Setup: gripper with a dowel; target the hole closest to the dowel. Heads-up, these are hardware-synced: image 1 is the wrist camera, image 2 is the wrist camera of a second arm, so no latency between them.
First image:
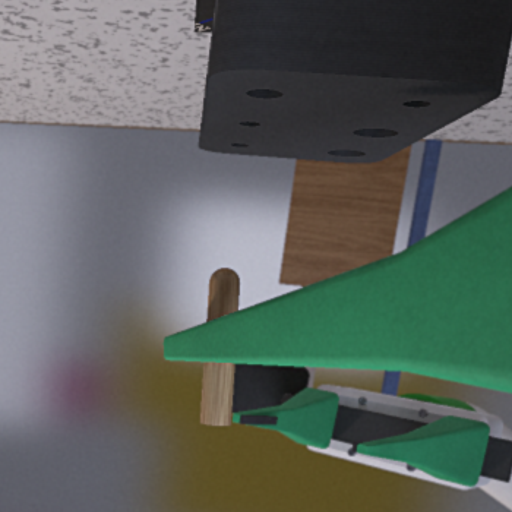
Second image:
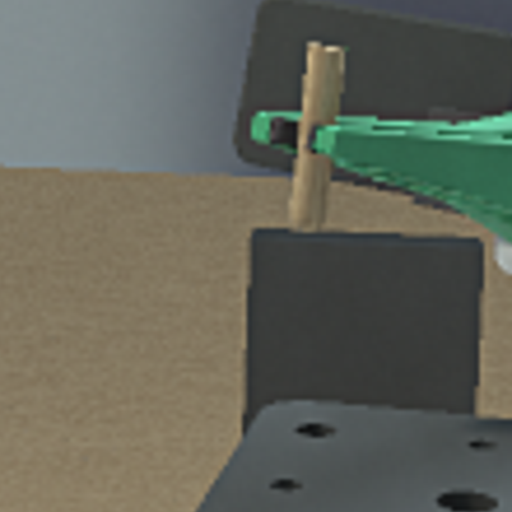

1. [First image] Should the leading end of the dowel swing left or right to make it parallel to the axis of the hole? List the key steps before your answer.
Leading end at [225, 267]
20 mm back along its center line: [218, 375]
If it were straight, that would be at [211, 374]
The difference has a component of 7.0 px right
At about 5.39 px/mm, that's 7.0 / 5.39 = 1.3 mm
Its tail end leans asin(1.3 / 20) = 4° that way, so its leading end points left
Answer: right
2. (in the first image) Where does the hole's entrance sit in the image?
[264, 93]
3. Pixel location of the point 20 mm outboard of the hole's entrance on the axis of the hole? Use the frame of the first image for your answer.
[248, 209]
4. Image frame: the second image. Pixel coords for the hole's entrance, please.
[315, 430]
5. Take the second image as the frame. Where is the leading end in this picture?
[306, 232]
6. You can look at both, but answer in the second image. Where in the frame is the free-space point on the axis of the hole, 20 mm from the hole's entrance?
[320, 304]
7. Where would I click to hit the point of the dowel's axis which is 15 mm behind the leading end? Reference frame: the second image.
[317, 136]
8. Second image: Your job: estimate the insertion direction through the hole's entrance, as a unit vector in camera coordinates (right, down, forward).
[-0.04, 0.99, 0.10]
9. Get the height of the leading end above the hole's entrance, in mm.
30.9
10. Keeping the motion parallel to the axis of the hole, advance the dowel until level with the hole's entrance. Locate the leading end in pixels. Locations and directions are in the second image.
[299, 425]
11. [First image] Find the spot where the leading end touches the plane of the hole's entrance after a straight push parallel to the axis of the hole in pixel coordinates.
[248, 90]
